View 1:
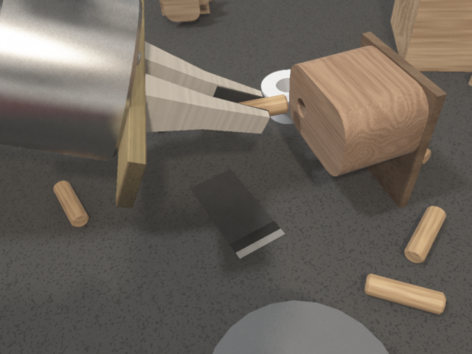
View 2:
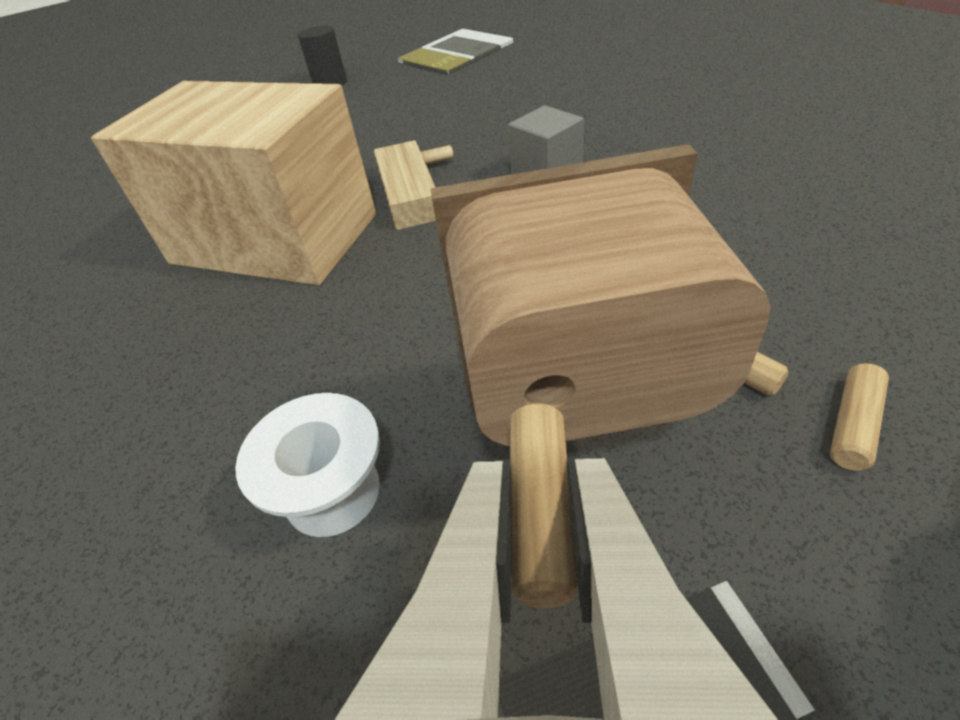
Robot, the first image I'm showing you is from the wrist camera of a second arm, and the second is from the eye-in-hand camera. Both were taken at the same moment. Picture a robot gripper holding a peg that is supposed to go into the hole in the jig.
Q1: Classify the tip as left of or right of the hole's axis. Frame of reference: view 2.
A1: left

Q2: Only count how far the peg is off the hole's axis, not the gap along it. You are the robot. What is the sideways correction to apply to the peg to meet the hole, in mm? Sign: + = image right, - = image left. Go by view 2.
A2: +3.5 mm

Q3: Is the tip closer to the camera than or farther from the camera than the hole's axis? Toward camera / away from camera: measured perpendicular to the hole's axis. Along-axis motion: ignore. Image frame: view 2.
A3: closer

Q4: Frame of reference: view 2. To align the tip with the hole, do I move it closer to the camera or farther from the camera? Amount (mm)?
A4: 2.6 mm farther

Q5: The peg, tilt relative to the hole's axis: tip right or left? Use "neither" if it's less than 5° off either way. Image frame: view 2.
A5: right

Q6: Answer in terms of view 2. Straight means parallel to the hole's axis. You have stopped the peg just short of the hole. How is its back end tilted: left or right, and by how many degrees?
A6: Left, 11°
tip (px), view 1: (286, 103)
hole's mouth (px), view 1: (301, 107)
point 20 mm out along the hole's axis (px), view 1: (263, 118)
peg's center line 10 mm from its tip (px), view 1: (266, 107)
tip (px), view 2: (536, 415)
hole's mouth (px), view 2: (549, 393)
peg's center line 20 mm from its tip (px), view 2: (541, 521)
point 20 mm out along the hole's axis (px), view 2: (578, 484)
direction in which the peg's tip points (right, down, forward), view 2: [0.03, -0.76, 0.65]
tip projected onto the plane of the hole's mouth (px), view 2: (529, 389)
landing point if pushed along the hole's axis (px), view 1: (298, 100)

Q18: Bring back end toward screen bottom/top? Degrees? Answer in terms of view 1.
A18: Toward screen bottom, 5°

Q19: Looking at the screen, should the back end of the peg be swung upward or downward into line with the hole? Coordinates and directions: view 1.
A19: downward
